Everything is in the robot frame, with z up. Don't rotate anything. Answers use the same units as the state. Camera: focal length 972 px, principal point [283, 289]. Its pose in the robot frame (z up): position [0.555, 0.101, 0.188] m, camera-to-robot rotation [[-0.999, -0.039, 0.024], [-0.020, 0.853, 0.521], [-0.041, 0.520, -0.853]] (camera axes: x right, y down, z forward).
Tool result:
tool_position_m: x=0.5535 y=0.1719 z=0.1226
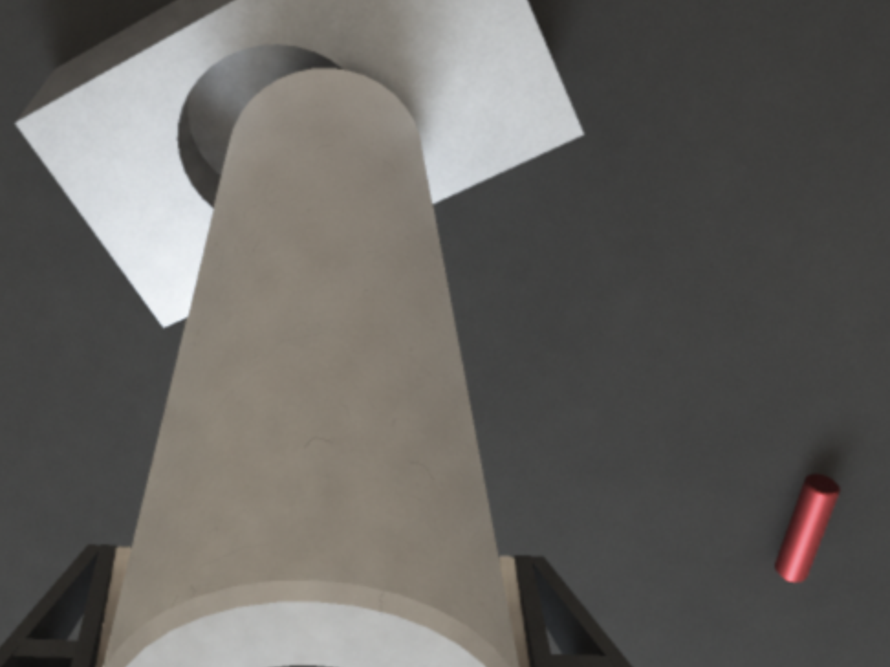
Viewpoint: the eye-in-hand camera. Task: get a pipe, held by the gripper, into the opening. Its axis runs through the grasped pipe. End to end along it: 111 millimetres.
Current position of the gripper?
x=0.5535 y=0.1719 z=0.1226
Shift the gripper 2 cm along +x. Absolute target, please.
x=0.5735 y=0.1719 z=0.1226
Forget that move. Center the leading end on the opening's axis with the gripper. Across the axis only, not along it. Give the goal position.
x=0.5621 y=0.1691 z=0.1226
